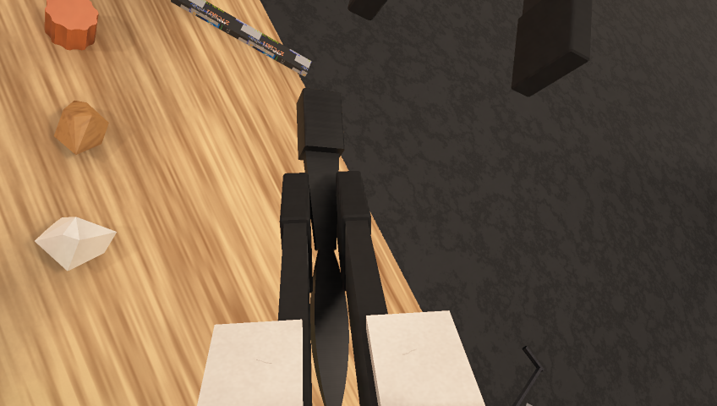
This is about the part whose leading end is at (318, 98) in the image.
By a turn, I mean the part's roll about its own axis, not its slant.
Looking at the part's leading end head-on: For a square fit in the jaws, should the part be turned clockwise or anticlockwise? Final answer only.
clockwise
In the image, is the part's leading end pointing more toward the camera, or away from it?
away
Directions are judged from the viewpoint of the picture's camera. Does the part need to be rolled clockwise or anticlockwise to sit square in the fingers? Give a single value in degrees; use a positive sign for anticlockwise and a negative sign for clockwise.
15
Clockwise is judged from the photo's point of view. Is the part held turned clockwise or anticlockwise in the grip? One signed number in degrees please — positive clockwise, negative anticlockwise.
15
